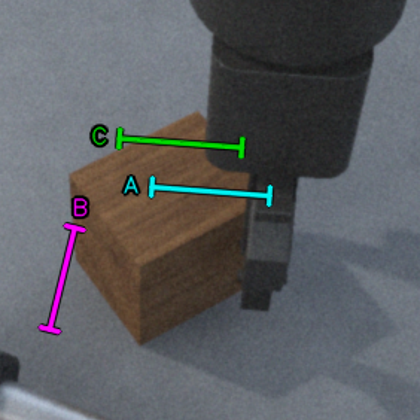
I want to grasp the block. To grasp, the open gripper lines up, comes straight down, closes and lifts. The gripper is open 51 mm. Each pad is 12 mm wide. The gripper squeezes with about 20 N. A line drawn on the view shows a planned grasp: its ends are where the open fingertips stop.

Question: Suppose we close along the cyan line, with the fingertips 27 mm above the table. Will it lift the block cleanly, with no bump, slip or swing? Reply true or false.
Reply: false
